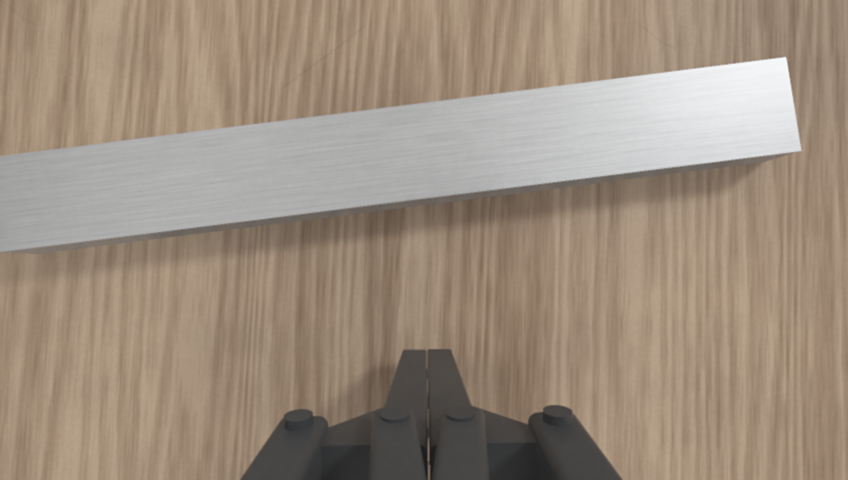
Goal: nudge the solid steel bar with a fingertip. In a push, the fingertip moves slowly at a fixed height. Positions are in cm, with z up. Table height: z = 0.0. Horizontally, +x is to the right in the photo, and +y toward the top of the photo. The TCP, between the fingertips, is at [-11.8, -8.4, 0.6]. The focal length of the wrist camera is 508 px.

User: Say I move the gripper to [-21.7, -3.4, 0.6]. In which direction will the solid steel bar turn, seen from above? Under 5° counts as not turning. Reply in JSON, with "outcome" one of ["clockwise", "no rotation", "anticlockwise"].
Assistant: {"outcome": "clockwise"}

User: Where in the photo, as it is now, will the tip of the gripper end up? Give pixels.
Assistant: [30, 187]

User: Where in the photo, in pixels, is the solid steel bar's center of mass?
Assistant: [395, 160]

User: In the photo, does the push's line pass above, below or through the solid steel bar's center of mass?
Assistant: Below it

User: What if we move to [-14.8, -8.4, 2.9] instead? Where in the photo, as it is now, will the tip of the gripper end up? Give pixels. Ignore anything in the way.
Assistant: [278, 418]
